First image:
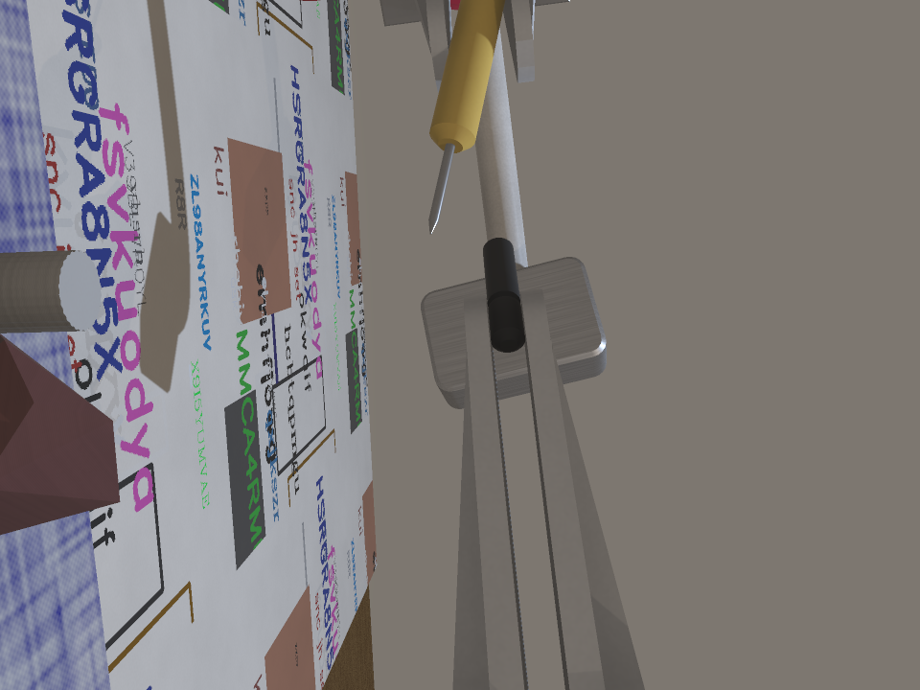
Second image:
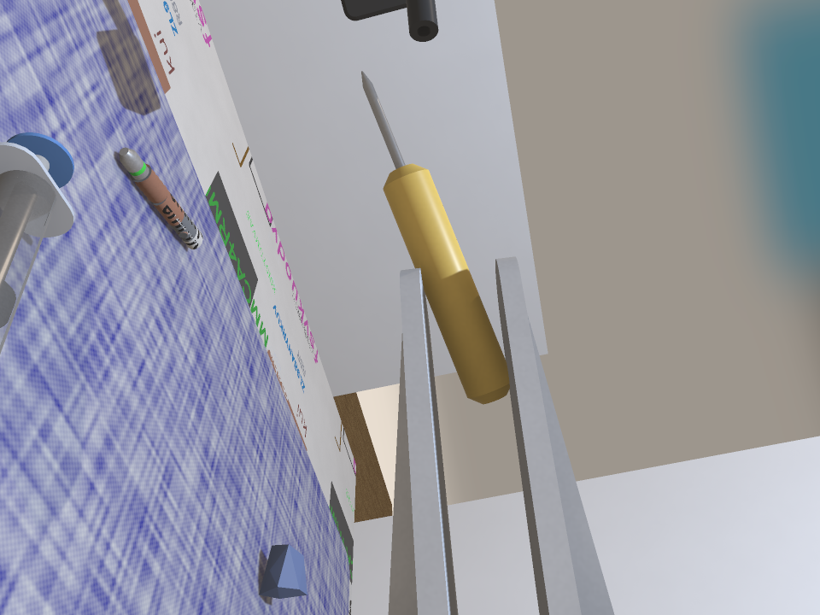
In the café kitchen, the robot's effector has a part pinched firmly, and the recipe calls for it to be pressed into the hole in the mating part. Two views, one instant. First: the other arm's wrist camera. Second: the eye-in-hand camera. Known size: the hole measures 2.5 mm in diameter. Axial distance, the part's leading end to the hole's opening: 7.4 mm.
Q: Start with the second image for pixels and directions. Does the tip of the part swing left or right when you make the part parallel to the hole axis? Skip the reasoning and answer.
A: Right
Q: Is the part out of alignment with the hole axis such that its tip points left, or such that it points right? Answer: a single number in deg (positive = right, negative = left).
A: -17.0
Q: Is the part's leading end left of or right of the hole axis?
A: Left
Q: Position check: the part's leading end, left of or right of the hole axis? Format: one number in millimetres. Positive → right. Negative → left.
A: -11.6
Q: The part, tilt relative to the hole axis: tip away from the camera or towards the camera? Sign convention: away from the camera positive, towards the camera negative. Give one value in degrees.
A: -24.1
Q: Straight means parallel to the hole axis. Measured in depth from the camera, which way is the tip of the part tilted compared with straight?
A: Toward the camera
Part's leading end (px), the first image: (430, 234)
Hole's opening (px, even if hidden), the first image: (498, 250)
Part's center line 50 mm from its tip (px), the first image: (480, 13)
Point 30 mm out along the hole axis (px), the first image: (487, 158)
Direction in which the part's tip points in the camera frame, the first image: [-0.19, 0.92, -0.35]
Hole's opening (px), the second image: (423, 31)
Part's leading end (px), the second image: (361, 71)
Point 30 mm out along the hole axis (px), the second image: (439, 170)
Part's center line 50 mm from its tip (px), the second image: (468, 333)
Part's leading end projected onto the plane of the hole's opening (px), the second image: (359, 39)
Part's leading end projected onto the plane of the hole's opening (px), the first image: (430, 259)
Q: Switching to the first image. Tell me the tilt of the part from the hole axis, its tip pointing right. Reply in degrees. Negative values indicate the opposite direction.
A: -13.8
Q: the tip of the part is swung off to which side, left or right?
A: left
